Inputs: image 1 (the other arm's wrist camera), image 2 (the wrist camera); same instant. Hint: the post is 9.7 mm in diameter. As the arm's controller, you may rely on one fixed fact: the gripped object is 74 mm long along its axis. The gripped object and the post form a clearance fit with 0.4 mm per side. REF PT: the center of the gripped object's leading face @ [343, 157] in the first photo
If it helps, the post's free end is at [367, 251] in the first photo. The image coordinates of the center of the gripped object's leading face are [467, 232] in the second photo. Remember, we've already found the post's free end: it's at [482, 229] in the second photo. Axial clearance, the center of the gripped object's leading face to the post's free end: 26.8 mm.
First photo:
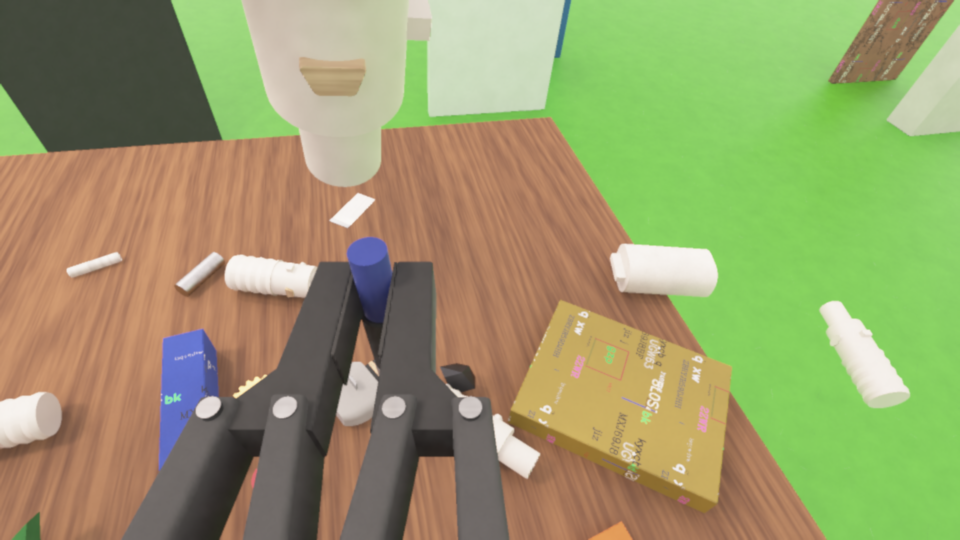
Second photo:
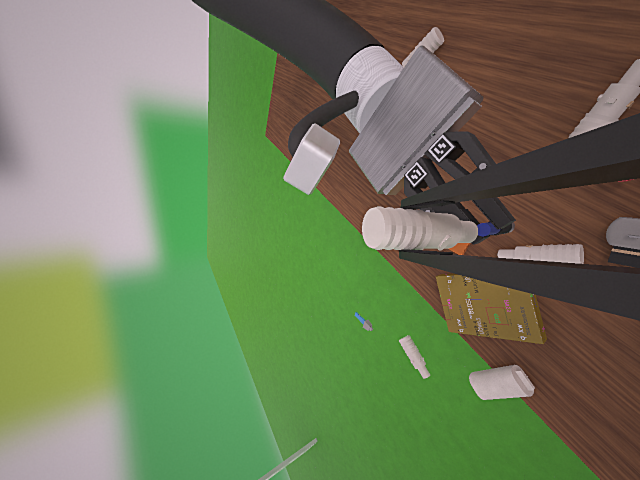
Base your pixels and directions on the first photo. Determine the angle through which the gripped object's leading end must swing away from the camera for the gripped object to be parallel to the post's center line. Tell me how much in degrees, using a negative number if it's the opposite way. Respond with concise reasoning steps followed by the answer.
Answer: If it were straight, the gripped object would be seen about 56° from end-on
It's seen about 39° from end-on
Its back end leans 56 - 39 = 17° closer to the camera, so its leading end points farther from the camera
So: -17

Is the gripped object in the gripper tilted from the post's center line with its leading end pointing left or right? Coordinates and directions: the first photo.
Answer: Left
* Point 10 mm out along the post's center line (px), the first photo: [359, 220]
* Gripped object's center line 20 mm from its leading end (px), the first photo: [336, 79]
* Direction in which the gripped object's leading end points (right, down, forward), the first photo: [-0.19, 0.44, 0.88]
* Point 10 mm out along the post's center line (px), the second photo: [477, 230]
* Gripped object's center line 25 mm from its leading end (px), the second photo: [439, 230]
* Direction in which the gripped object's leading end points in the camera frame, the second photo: [0.94, 0.01, 0.35]
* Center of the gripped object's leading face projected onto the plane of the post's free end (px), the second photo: [482, 229]
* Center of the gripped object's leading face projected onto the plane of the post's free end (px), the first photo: [367, 250]
